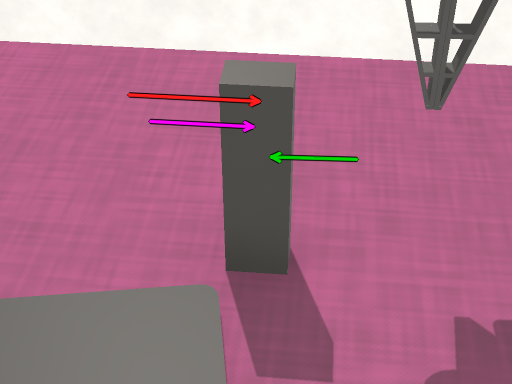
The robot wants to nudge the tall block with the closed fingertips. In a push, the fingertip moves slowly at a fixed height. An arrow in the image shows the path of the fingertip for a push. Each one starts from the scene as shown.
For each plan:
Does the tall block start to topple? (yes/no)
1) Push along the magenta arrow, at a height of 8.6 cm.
yes
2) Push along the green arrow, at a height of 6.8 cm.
yes
